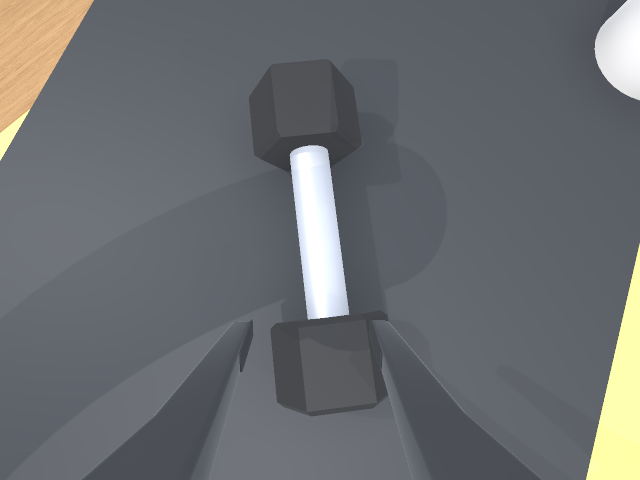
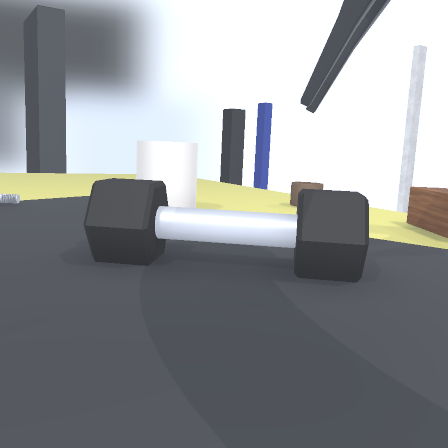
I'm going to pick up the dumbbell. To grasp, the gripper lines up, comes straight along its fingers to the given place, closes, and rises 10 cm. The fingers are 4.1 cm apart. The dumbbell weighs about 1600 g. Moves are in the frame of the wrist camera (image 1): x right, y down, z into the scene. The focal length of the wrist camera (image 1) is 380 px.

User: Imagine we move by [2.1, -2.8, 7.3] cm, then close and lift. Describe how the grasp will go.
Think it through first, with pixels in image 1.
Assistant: Open fingertips: [314, 244] and [389, 244]
Their height above the table: 4.7 cm
Way in: clear.
Between the pads: nothing. They close 0.6 cm short of it.
Answer: The fingers miss it, and close on air.

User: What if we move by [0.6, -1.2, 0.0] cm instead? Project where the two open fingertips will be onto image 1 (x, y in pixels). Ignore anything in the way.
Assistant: [270, 293] and [385, 292]

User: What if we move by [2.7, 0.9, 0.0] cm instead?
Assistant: [329, 352] and [444, 352]

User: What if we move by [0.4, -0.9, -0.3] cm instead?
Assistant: [263, 302] and [381, 302]

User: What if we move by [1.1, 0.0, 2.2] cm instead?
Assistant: [288, 315] and [387, 315]
